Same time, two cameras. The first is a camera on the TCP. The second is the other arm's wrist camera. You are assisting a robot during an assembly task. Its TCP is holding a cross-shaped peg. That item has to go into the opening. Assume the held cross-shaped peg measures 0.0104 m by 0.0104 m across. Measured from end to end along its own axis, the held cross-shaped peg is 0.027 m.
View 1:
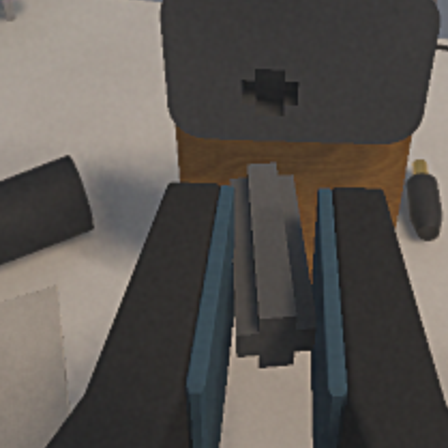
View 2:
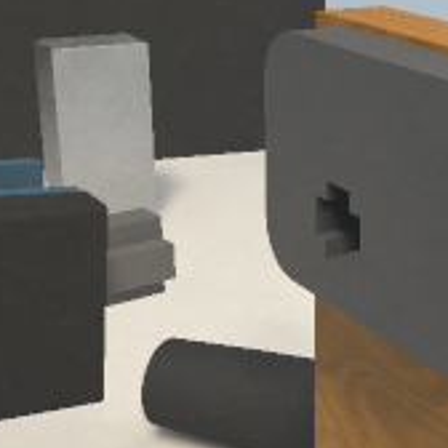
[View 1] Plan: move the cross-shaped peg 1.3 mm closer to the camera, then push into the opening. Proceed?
No. That move goes the wrong way. Swing the cross-shaped peg's rear end 7° left, pivoting on its tip. Move the cross-shaped peg 1.3 mm farther from the camera. Then push it straight in.
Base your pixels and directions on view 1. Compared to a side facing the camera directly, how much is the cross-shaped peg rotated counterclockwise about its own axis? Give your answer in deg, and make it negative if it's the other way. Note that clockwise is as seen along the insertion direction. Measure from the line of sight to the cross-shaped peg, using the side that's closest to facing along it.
-5
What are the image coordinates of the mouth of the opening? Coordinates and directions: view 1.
[269, 93]
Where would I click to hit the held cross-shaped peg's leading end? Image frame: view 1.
[261, 187]
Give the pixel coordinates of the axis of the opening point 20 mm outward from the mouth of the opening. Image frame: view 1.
[264, 159]
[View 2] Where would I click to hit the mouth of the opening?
[337, 226]
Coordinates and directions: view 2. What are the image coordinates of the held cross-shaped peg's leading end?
[153, 249]
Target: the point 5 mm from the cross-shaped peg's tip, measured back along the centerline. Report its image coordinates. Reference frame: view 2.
[119, 257]
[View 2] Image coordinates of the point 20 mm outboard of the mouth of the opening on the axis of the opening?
[211, 249]
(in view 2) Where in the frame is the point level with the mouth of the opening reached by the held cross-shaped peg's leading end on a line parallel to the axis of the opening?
[336, 216]
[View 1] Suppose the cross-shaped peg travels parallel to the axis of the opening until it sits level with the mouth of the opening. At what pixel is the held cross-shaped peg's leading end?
[268, 87]
